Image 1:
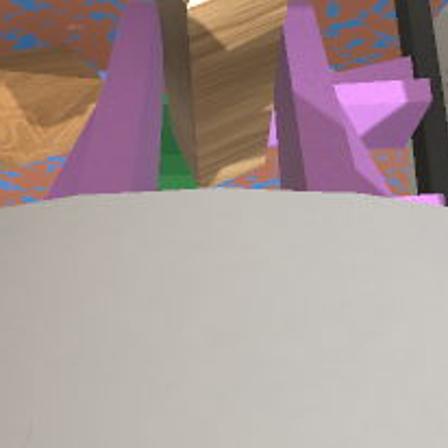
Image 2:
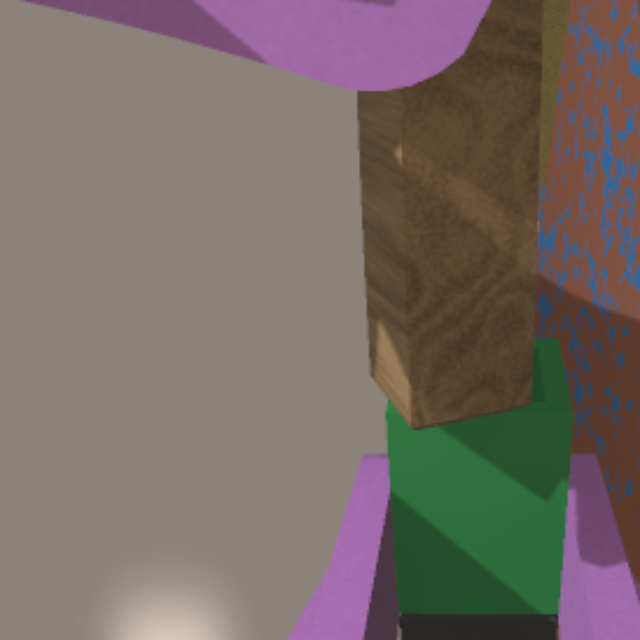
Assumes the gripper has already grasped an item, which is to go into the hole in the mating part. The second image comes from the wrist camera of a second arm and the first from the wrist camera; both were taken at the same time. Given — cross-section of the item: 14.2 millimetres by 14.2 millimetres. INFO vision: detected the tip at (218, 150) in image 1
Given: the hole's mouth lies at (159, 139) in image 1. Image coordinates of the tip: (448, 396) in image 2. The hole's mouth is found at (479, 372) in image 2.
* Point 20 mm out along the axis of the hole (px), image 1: (151, 99)
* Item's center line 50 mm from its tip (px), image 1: (217, 27)
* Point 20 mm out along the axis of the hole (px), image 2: (480, 223)
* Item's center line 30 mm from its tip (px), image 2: (445, 136)
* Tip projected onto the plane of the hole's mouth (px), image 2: (448, 417)
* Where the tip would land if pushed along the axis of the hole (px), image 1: (218, 155)
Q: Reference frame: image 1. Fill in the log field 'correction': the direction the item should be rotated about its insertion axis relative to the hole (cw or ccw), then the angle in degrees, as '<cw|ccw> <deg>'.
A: cw 24
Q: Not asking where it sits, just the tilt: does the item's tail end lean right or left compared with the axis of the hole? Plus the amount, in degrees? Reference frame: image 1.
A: 0°
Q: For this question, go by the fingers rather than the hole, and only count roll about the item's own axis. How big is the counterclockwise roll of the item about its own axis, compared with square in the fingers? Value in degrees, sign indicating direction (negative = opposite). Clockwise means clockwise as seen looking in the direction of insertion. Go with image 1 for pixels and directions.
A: 24
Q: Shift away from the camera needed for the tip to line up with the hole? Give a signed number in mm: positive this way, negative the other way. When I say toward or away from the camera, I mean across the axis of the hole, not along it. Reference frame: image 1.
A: 4.9
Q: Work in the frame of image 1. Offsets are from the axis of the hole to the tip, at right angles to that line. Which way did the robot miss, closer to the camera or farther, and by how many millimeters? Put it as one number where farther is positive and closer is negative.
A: -4.9 mm
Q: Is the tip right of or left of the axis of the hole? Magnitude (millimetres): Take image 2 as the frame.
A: Left, 3.8 mm
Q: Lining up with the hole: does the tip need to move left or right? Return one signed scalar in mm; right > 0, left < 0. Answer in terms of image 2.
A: 3.8
